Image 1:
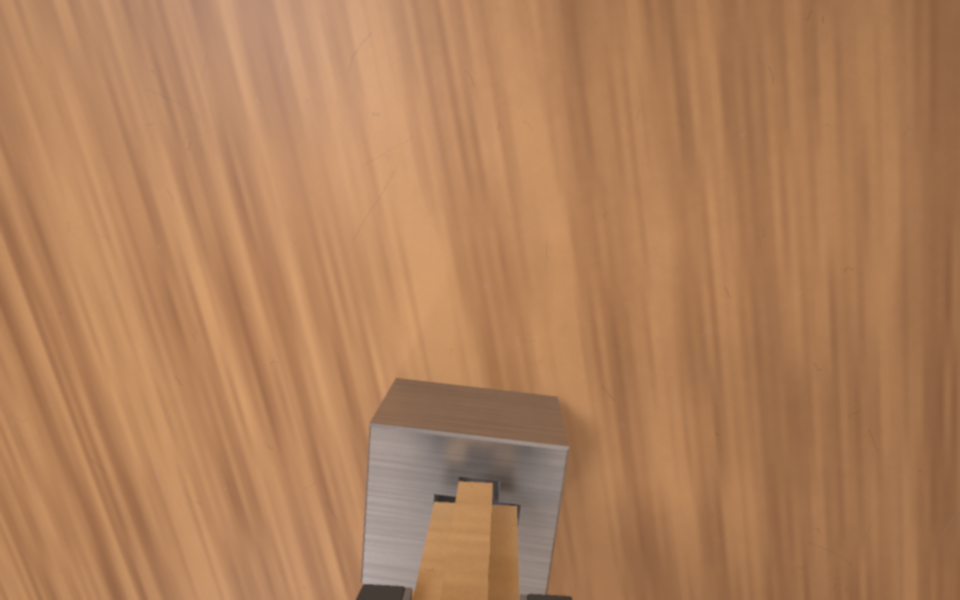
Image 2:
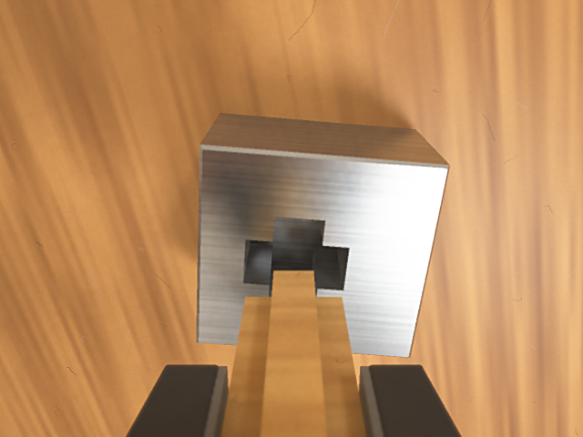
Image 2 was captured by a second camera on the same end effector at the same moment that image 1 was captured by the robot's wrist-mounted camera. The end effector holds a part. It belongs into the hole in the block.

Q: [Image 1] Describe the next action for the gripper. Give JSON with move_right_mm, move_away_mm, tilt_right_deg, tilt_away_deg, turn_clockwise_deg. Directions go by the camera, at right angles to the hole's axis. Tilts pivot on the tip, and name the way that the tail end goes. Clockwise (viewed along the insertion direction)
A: {"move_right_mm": 0.0, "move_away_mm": 6.2, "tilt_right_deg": 0, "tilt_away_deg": -2, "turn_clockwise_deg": 5}
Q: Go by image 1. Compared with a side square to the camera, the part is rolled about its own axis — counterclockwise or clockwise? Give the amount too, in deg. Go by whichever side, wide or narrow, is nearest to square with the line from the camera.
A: 4 degrees counterclockwise
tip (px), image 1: (475, 517)
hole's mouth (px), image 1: (475, 517)
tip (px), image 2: (293, 312)
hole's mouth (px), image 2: (295, 265)
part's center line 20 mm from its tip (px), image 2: (293, 375)
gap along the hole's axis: 8.4 mm
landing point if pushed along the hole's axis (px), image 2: (293, 290)
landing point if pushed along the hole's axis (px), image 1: (477, 496)
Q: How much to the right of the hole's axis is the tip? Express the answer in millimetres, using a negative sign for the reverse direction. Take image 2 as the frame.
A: -0.5
